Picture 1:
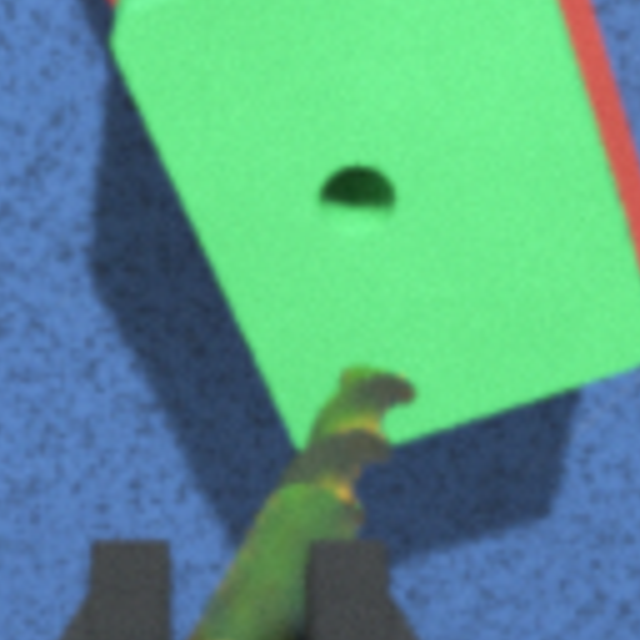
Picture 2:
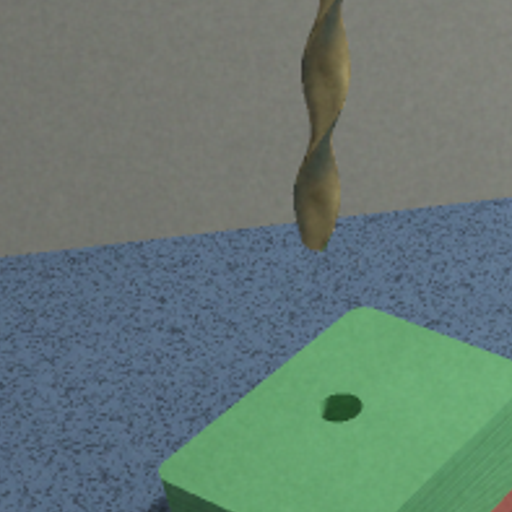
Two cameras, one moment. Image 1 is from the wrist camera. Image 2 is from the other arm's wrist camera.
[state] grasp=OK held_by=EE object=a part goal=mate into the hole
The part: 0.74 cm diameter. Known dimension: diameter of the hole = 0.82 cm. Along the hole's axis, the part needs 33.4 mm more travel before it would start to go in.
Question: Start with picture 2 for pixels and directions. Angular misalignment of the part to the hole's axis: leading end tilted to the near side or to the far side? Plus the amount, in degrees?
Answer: 18° to the near side
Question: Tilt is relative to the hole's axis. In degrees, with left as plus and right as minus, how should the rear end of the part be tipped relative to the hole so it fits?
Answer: +14°
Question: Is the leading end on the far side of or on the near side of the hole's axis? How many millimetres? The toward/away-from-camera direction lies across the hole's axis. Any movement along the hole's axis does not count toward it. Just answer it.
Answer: 0.6 mm to the near side
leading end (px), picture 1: (378, 386)
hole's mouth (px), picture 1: (357, 200)
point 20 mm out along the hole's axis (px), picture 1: (365, 306)
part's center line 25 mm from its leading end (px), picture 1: (341, 461)
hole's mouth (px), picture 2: (339, 407)
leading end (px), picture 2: (313, 245)
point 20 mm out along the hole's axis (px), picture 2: (323, 314)
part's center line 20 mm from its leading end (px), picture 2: (322, 114)
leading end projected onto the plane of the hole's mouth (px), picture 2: (341, 409)
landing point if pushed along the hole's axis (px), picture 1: (363, 200)
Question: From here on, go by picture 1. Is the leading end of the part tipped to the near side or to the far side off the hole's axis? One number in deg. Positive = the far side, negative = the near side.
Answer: 21
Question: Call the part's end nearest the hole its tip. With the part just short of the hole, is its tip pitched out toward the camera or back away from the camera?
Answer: Back away from the camera
